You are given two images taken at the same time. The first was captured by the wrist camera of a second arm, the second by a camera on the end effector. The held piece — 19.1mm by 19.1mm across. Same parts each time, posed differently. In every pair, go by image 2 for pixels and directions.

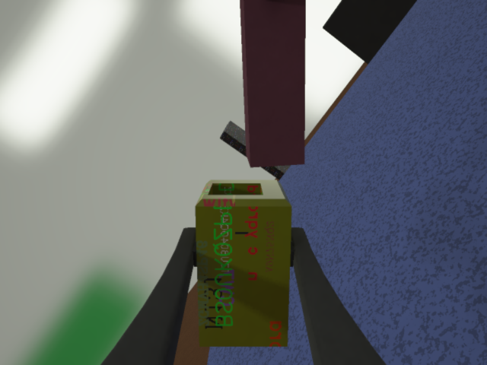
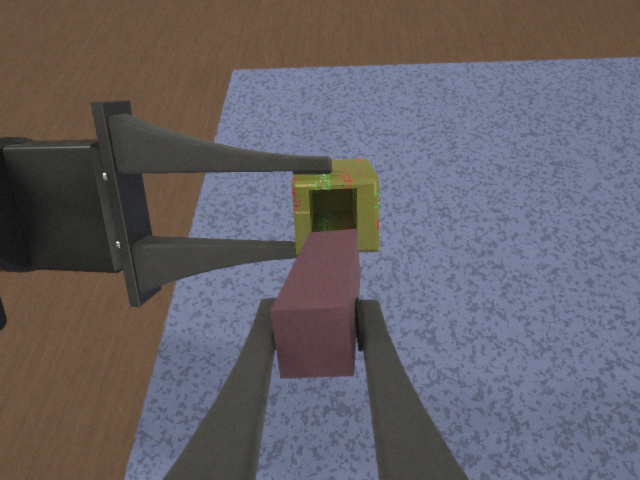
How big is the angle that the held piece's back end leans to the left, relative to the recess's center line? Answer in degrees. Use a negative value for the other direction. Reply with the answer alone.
5

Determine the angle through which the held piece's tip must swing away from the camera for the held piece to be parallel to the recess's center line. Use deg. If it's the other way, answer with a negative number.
-3

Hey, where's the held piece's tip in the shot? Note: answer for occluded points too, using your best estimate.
(335, 253)

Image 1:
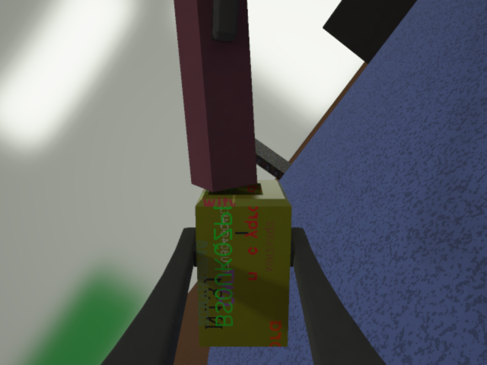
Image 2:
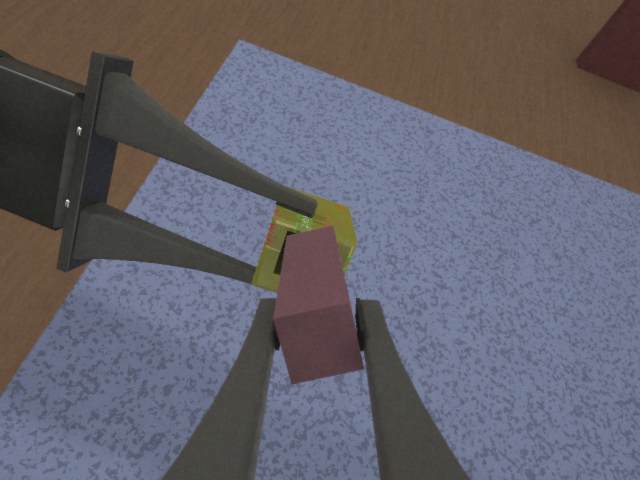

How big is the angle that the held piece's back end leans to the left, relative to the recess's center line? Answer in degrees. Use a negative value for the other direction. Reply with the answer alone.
-1

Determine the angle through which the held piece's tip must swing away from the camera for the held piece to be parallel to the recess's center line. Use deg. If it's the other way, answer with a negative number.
-3

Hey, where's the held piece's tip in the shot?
(315, 252)

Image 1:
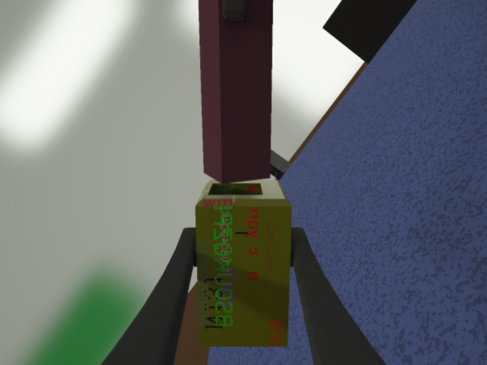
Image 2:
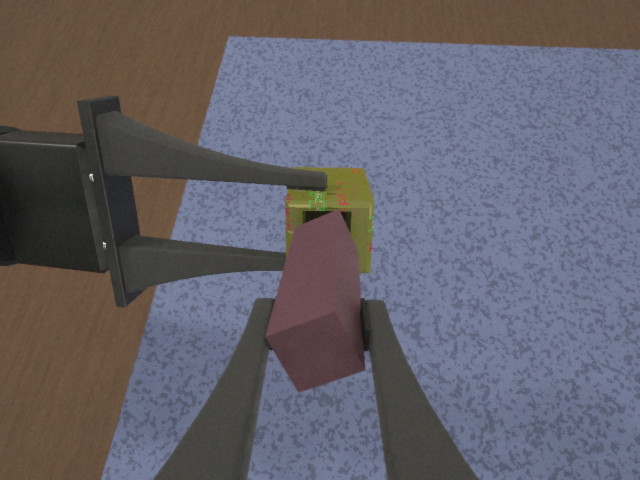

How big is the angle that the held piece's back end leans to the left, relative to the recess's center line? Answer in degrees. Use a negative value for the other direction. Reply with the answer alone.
2

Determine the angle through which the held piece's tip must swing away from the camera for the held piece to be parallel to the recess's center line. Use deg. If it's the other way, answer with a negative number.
0

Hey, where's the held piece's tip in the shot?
(326, 238)

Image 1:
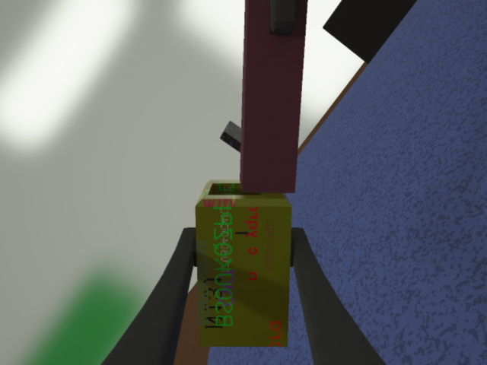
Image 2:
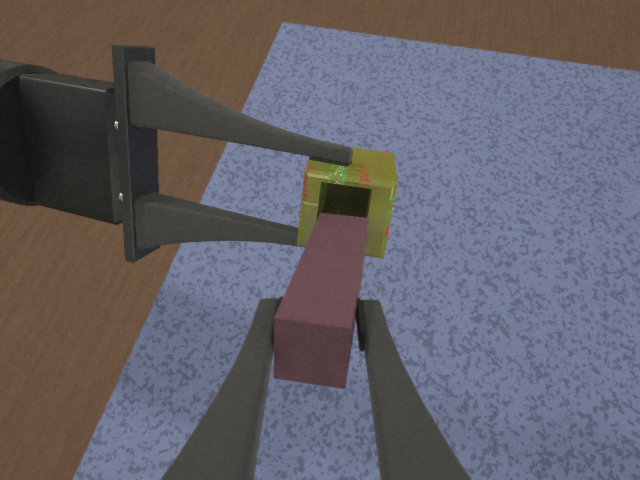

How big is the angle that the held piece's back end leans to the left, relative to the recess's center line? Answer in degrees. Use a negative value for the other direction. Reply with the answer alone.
2

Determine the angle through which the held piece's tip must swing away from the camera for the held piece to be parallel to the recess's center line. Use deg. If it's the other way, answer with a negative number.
2

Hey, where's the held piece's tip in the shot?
(342, 237)

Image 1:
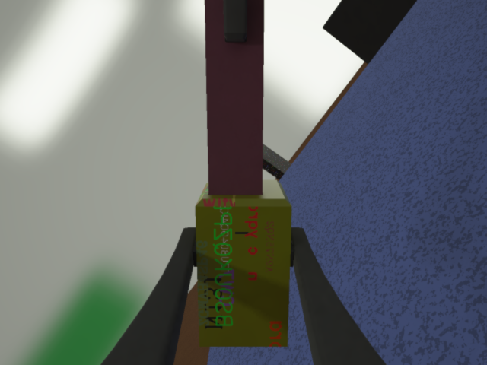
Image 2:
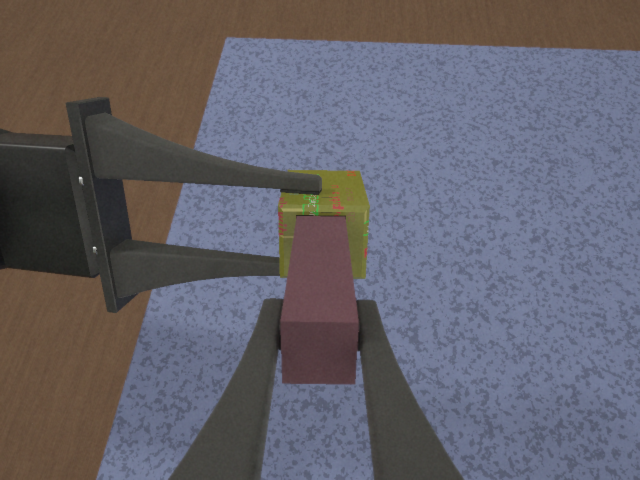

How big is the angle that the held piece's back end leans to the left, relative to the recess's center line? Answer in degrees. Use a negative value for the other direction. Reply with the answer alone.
0

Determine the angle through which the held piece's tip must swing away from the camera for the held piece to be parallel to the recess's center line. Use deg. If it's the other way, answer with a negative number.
0

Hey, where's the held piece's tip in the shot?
(320, 238)

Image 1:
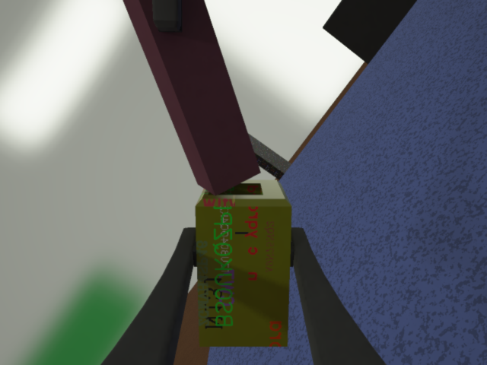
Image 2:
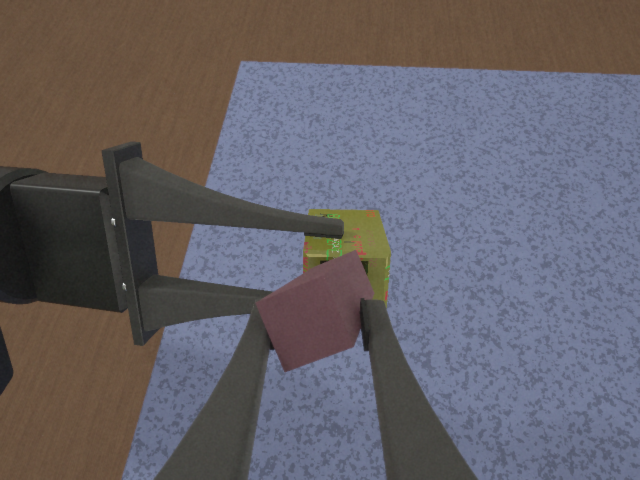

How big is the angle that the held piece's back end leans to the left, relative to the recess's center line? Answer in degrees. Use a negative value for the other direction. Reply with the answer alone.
8

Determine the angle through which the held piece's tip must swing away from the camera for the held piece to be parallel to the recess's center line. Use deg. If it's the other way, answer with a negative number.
-19

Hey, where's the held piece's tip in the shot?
(343, 280)
